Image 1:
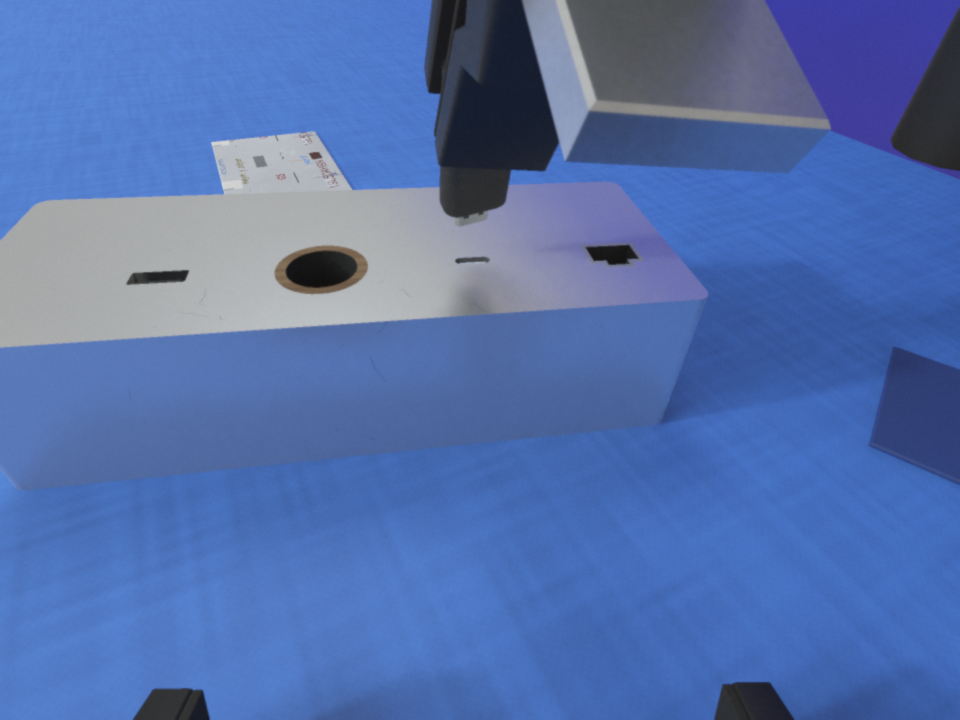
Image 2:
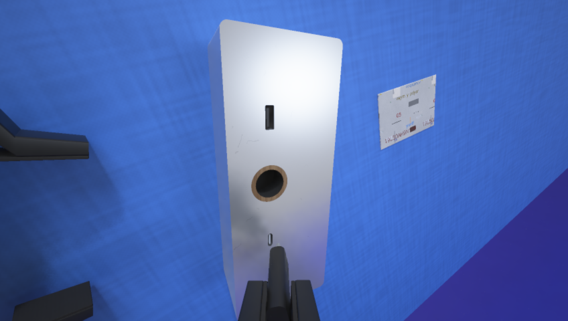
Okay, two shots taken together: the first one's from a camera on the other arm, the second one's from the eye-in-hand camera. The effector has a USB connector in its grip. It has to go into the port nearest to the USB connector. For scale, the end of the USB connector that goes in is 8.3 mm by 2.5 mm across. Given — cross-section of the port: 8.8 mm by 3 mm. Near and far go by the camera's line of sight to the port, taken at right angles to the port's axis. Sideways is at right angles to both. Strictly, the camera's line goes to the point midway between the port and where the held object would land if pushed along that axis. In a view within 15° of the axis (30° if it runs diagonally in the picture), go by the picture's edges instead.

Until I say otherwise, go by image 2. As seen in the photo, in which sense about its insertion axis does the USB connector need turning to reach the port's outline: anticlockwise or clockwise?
clockwise

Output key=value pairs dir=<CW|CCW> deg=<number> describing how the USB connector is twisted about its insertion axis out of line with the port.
dir=CCW deg=12

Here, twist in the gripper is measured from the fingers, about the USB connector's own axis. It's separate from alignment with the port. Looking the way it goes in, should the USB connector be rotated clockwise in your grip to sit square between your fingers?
Yes

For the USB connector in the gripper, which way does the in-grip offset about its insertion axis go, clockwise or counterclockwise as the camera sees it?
counterclockwise

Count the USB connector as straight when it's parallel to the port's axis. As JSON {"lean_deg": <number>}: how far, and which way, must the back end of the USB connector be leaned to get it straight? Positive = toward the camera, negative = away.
{"lean_deg": -13}

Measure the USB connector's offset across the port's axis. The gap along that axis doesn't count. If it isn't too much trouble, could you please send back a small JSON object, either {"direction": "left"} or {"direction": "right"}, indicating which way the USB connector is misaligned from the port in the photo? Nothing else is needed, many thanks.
{"direction": "right"}

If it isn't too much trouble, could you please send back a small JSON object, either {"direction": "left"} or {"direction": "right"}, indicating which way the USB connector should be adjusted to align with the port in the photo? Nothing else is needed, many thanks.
{"direction": "left"}

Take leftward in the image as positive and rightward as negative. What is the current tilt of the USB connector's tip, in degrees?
-21°

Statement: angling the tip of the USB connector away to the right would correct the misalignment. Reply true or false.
false

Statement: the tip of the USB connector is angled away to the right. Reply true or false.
true
